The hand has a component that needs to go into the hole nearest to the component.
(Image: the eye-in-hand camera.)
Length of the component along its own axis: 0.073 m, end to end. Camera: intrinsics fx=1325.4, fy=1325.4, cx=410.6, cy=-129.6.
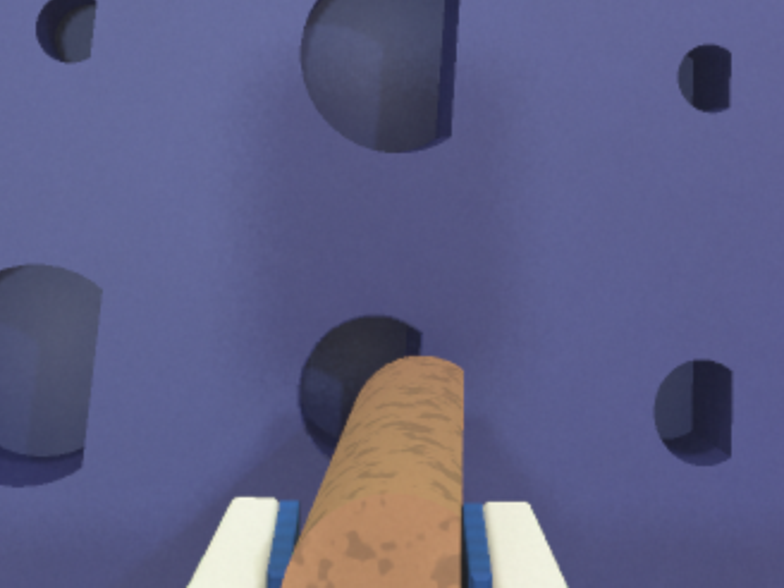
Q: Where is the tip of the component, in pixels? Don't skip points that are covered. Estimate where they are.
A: [421, 431]

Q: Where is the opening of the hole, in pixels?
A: [373, 393]

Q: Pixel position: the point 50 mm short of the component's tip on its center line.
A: [405, 538]

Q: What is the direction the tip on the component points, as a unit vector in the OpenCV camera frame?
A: [0.04, 0.19, 0.98]

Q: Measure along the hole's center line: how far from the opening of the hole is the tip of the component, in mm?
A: Hard to tell from nearly end-on: about 0 to 13 mm. A side view would help.

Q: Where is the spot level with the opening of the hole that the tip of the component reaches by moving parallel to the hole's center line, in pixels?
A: [416, 420]

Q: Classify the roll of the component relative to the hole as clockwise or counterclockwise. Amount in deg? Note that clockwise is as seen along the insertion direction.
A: counterclockwise, 3 degrees

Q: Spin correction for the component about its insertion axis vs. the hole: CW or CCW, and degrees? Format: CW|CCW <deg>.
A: CW 3

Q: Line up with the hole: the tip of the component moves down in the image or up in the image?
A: up

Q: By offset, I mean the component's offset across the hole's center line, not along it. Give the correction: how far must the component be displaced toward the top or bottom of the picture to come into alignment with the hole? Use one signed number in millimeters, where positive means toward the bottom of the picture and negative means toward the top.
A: -3.9 mm

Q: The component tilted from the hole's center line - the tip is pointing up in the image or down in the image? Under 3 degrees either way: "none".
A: none

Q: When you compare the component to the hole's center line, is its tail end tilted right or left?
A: left

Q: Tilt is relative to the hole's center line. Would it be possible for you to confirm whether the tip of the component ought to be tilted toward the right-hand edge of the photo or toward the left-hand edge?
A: It ought to be tilted toward the left-hand edge.

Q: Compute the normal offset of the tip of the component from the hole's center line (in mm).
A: 7.5 mm

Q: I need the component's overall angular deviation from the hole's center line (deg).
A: 9 degrees
